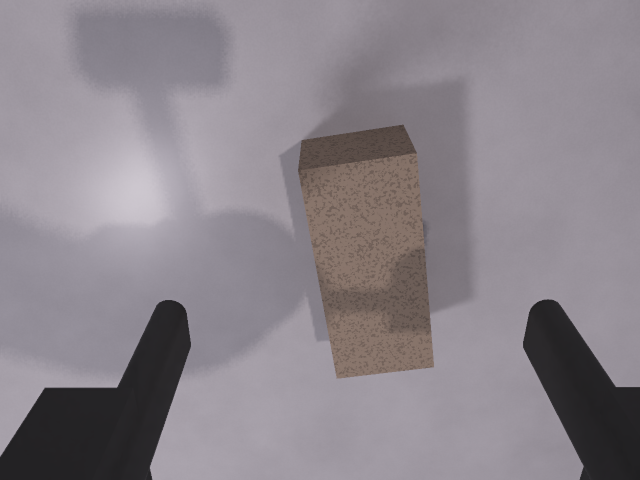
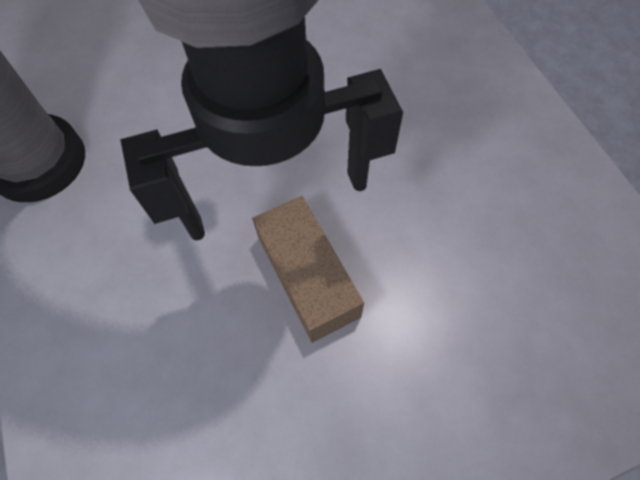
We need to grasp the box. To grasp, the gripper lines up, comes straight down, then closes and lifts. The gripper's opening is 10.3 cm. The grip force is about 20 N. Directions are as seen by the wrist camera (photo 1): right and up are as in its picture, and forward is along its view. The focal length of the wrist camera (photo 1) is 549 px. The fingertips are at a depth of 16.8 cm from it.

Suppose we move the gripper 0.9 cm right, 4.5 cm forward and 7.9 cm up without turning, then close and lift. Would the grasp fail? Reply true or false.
true

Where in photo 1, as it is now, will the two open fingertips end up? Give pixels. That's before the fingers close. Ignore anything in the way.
[239, 105] and [505, 104]

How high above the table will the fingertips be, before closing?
2.5 cm
